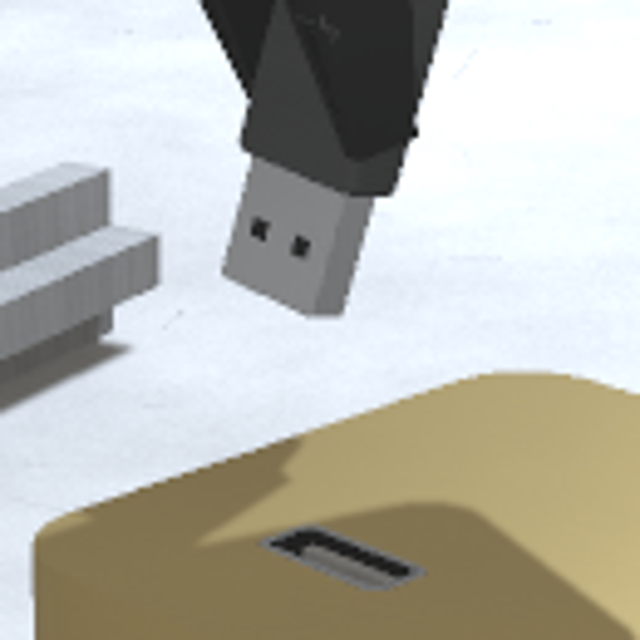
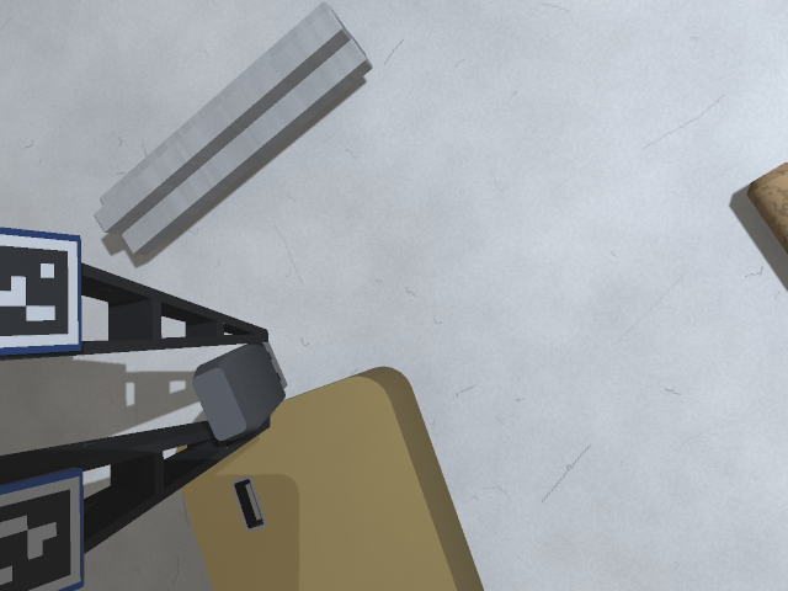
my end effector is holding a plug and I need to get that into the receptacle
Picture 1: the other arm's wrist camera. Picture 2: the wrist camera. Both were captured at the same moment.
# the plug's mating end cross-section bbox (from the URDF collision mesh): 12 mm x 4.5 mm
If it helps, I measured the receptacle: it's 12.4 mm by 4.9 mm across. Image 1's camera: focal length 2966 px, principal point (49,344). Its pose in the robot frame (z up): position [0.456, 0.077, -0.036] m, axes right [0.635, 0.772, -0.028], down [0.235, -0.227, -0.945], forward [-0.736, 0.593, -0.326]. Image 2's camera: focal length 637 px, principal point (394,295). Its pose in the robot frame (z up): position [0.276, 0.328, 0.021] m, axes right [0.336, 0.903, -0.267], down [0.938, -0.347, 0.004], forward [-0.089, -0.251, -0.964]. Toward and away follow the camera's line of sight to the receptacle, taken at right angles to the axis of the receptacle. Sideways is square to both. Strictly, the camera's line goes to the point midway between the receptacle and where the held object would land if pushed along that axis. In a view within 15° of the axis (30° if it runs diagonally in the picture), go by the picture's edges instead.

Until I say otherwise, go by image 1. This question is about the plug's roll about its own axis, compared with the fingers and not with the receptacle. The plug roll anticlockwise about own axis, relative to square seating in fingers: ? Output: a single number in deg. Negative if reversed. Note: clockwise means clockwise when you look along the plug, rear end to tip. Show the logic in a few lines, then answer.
Across its tip, its midline runs from (234,275) to (327,319)
Square in the fingers, that would run from (253,277) to (308,317)
So it's rolled about 22° anticlockwise
=> 22
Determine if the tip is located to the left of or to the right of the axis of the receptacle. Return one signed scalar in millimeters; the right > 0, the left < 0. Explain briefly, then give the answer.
Tip at (280,297), receptacle at (341,557)
Gap along the axis ≈ 9.3 mm
Pushed straight in, it lands at (280,392)
Its miss has a component of 61.0 px to the left
Scale that way ≈ 11.58 px/mm
Offset = 61.0 / 11.58 = 5.3 mm
=> -5.3
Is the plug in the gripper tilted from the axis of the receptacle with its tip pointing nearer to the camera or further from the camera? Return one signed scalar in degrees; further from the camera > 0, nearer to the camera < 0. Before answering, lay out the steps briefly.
If it were straight, the plug would be seen about 72° from end-on
It's seen about 77° from end-on
Its rear end leans 77 - 72 = 5° further from the camera, so its tip points nearer to the camera
=> -5
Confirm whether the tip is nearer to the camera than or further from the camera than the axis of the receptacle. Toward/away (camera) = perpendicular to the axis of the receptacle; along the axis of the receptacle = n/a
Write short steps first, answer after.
Image 1: tip at (280,297), receptacle at (341,557)
Image 2: tip at (270,366), receptacle at (248,503)
Let g be the gap along the axis, d the offset away from image 1's camera, and s the offset to the right in image 1
s ≈ -5.3 mm
In image 1 it looks 23.8 mm out along the axis: 0.92 g + 0.39 d = 23.8
In image 2 it looks -20.1 mm out along the axis: 0.55 g - 0.71 d - 0.44 s = -20.1
Solving: g = 9.4 mm, d = 38.9 mm
=> Further
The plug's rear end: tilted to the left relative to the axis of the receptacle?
No
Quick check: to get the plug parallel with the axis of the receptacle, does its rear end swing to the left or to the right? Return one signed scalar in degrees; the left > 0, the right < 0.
15
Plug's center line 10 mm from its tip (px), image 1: (308,193)
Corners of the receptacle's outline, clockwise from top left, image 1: (266,543), (309,527), (419,571), (375,588)
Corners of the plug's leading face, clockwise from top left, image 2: (251,347), (268,340), (288,385), (271,392)
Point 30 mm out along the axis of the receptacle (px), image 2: (182,547)
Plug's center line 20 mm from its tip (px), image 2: (252,379)
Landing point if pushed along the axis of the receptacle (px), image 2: (286,362)
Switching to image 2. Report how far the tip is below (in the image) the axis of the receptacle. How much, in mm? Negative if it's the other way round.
-29.1
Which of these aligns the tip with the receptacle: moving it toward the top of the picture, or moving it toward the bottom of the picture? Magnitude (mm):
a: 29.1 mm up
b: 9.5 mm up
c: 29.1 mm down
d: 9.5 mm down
c
